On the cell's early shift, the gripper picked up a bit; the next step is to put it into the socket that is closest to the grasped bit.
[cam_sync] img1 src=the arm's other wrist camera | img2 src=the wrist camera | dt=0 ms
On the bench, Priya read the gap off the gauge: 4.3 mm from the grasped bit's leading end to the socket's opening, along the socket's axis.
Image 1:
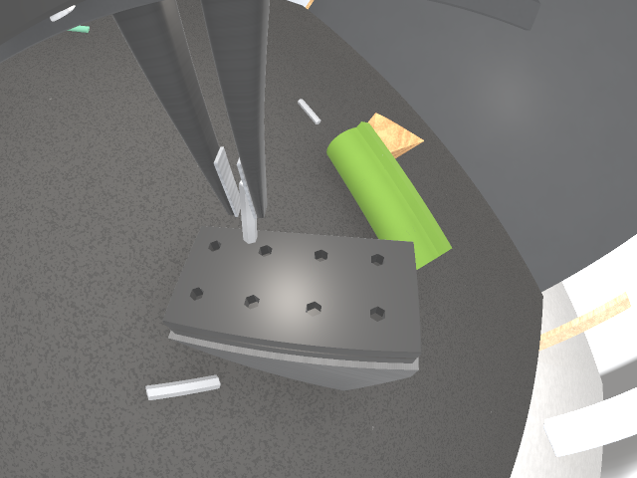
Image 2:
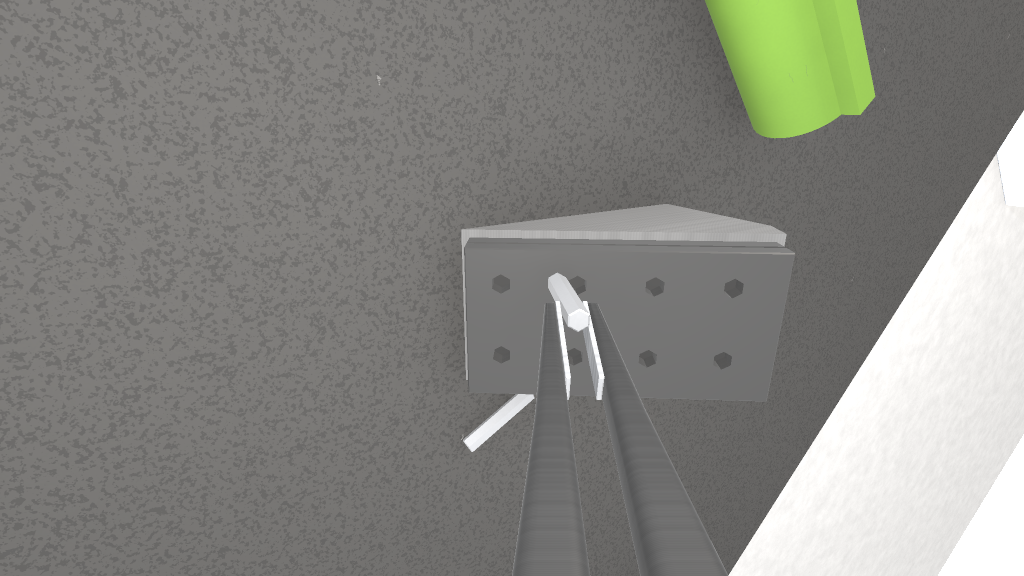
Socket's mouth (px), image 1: (265, 250)
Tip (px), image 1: (250, 238)
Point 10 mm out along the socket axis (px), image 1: (261, 236)
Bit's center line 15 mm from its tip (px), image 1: (248, 214)
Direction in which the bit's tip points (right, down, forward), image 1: [-0.12, 0.65, 0.75]
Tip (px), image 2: (556, 281)
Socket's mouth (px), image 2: (577, 285)
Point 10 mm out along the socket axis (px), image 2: (579, 296)
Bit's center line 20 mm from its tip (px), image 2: (569, 304)
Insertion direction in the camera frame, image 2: [0.06, -0.33, 0.94]
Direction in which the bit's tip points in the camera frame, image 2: [-0.09, -0.31, 0.95]
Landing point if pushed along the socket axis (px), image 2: (556, 277)
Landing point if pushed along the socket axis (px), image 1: (252, 244)

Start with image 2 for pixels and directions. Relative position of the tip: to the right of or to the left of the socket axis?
Left

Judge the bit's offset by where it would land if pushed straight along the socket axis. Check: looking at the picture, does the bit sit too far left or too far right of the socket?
Too far left

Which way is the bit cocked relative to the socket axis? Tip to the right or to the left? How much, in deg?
8 degrees left

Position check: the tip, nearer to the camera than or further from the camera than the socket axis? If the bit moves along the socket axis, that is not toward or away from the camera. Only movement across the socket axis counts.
Nearer

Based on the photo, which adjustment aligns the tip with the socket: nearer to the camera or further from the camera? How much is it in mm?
4 mm further

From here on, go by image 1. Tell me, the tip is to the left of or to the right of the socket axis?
Left
